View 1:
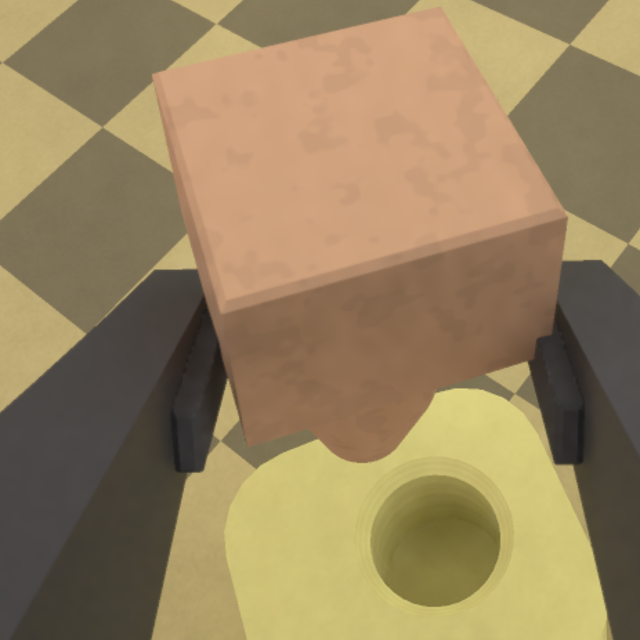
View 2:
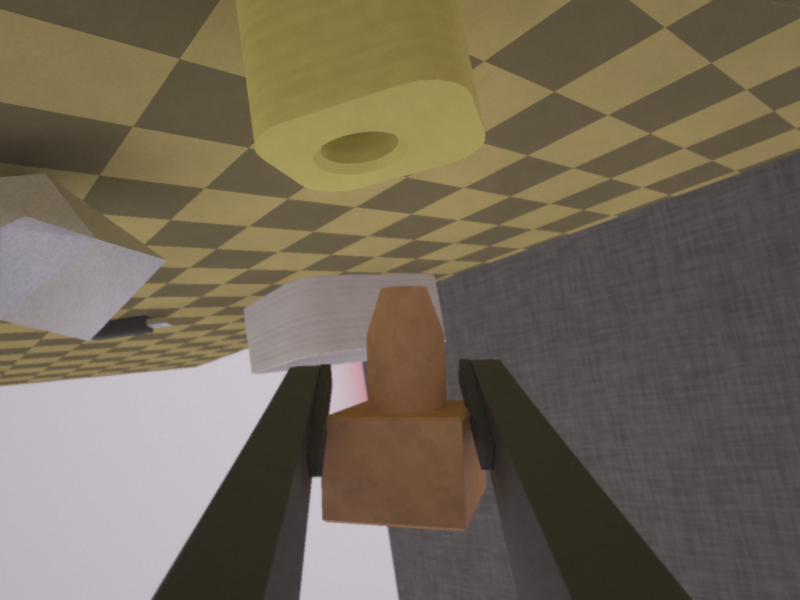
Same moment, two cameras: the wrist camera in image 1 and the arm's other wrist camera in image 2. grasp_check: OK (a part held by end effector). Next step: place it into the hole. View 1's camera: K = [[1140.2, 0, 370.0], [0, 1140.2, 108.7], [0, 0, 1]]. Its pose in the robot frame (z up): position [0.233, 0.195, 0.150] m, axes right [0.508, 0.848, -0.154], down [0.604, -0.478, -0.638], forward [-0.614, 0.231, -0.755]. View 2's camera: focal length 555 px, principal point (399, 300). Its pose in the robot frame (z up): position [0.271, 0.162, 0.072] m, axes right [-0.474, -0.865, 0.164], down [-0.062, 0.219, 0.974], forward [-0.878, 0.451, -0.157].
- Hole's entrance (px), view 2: (361, 154)
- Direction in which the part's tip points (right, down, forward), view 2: [-0.03, -1.00, 0.06]
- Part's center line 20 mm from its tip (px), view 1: (354, 286)
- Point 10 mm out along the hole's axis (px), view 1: (422, 497)
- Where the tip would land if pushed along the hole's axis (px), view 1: (399, 522)
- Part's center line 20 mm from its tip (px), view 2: (407, 405)
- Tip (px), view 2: (403, 288)
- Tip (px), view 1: (362, 422)

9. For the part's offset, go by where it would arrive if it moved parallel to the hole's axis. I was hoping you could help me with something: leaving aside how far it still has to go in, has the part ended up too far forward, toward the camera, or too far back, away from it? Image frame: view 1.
back

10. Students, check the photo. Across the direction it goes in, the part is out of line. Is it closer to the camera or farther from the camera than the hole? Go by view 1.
Farther
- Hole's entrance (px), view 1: (433, 533)
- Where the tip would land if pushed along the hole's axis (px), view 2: (380, 155)

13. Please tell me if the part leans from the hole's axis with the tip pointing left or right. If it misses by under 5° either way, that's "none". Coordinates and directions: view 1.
Left
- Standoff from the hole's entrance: 24.6 mm

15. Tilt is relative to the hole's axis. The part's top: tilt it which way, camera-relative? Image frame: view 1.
Toward the camera.

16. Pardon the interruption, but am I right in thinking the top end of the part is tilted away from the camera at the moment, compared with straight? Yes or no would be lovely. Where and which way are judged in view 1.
Yes

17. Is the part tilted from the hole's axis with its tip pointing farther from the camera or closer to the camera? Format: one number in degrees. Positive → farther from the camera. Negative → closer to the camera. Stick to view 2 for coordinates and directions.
-6

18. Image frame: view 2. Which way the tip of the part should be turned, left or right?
It should be turned to the left.

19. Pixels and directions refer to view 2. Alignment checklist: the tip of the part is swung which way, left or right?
right

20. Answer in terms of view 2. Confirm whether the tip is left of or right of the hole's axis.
Right
